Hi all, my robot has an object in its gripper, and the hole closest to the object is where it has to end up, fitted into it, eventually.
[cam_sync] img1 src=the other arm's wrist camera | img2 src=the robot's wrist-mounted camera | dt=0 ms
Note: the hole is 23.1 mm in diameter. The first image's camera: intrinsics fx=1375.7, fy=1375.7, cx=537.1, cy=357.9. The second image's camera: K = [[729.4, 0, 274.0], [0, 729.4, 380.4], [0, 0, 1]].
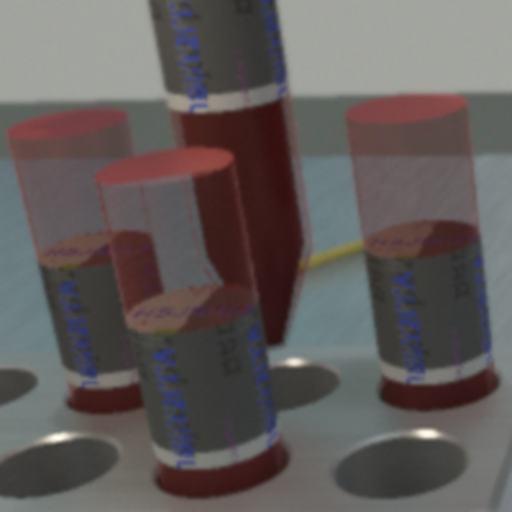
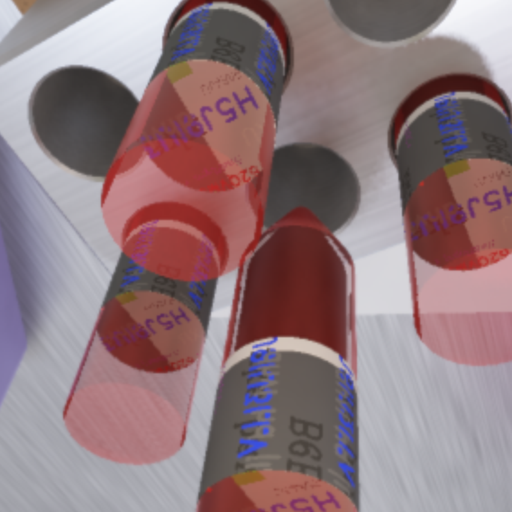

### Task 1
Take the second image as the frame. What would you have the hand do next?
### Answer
It's lined up and straight, so guide it straight in.
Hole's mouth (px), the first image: [279, 385]
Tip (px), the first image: [272, 345]
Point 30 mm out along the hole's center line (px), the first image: [254, 240]
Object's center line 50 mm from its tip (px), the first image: [228, 90]
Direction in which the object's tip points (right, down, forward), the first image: [0.08, 0.91, 0.41]
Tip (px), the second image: [301, 218]
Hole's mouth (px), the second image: [302, 196]
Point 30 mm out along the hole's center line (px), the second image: [295, 283]
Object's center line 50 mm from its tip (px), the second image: [287, 395]
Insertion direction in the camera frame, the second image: [0.07, -0.71, 0.71]
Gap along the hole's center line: 8 mm
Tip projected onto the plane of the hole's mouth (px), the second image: [302, 196]
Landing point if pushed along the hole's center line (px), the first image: [279, 385]
